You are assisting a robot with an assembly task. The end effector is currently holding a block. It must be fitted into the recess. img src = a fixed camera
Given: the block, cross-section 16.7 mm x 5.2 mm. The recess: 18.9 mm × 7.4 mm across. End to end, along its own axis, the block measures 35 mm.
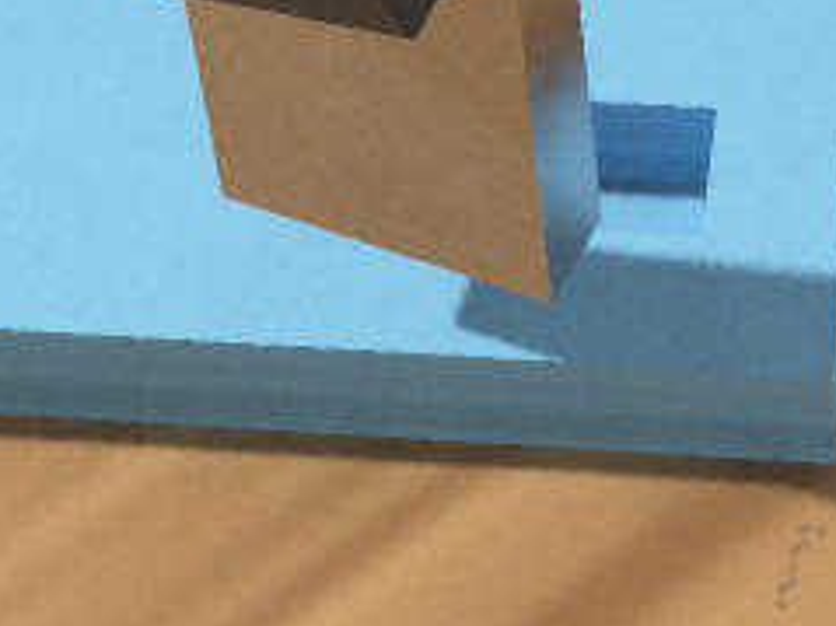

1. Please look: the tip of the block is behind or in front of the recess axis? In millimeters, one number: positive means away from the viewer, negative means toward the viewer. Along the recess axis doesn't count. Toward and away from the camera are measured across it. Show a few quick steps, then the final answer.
Tip at [412, 217], recess at [513, 160]
Gap along the axis ≈ 7.0 mm
Pushed straight in, it lands at [428, 302]
Its miss has a component of 124.7 px toward the viewer
Scale that way ≈ 17.46 px/mm
Offset = 124.7 / 17.46 = 7.1 mm
Final answer: -7.1
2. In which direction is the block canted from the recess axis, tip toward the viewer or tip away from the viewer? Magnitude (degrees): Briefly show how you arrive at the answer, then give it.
If it were straight, the block would be seen about 35° from end-on
It's seen about 40° from end-on
Its tail end leans 40 - 35 = 5° away from the viewer, so its tip points toward the viewer
Final answer: 5 degrees toward
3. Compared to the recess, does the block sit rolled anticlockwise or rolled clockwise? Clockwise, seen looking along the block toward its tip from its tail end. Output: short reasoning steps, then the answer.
Across its tip, its midline runs from [264, 170] to [563, 266]
Matched to the recess, that would run from [247, 208] to [578, 226]
So it's rolled about 18° clockwise
Final answer: clockwise
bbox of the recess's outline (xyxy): [307, 88, 717, 236]
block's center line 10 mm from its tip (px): [390, 72]
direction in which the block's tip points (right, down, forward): [0.05, 0.72, 0.69]
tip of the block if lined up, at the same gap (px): [500, 74]
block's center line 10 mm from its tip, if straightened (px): [387, 87]
